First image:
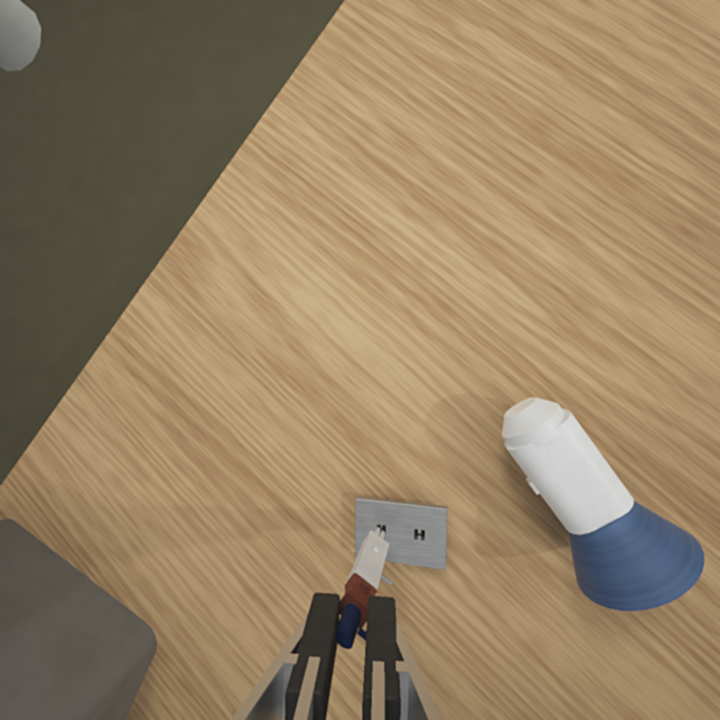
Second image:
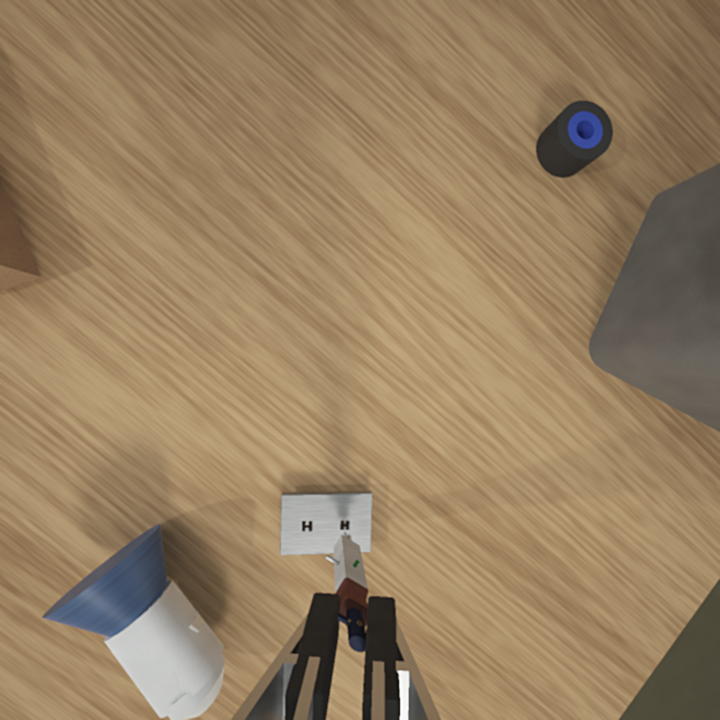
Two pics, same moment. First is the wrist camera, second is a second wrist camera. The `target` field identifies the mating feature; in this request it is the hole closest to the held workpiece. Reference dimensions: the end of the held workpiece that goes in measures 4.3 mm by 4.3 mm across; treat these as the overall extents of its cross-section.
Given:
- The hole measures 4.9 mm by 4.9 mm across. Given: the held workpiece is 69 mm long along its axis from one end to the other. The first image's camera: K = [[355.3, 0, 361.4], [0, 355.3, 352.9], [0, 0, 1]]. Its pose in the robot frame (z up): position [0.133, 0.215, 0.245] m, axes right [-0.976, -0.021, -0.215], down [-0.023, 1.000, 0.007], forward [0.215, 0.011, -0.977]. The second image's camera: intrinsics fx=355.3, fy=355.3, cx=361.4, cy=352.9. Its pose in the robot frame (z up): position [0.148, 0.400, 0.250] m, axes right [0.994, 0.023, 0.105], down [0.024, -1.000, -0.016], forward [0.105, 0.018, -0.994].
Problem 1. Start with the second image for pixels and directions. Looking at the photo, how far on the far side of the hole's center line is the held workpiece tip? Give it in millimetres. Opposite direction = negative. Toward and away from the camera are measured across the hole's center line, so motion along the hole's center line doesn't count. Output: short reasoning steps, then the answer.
The second image: tip at (345, 536), hole at (344, 525)
The first image: tip at (379, 532), hole at (381, 529)
Let g be the gap along the axis, d the offset away from the second image's camera, and s the offset to the right in the second image
s ≈ -0.5 mm
In the second image it looks 5.4 mm out along the axis: 0.42 g + 0.91 d = 5.4
In the first image it looks 1.7 mm out along the axis: 0.47 g - 0.8 d + 0.37 s = 1.7
Solving: g = 7.9 mm, d = 2.3 mm
So: 2.3
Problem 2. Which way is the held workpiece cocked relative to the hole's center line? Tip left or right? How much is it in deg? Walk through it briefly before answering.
Tip at (345, 536)
50 mm back along its center line: (353, 603)
If it were straight, that would be at (353, 603)
The difference has a component of 0.0 px left
At about 2.69 px/mm, that's 0.0 / 2.69 = 0.0 mm
Its back end leans asin(0.0 / 50) = 0° that way
So: 0°
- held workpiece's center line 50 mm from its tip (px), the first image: (357, 599)
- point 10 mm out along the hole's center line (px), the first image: (378, 539)
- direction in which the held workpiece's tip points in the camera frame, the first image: [0.22, -0.01, 0.98]
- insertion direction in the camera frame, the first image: [0.22, -0.01, 0.98]
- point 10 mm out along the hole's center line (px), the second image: (346, 534)
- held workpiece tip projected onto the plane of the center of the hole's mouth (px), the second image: (344, 529)
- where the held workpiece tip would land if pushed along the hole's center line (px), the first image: (381, 525)
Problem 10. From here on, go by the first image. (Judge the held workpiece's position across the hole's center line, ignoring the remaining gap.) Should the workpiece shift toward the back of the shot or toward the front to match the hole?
Toward the back
